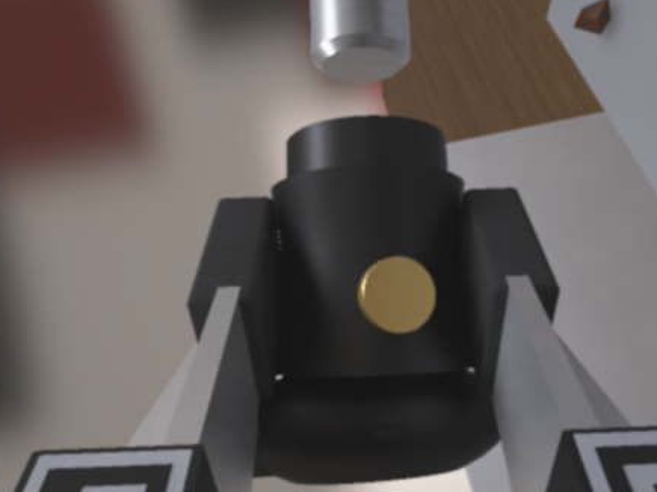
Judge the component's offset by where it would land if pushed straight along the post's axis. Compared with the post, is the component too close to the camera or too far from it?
Too close
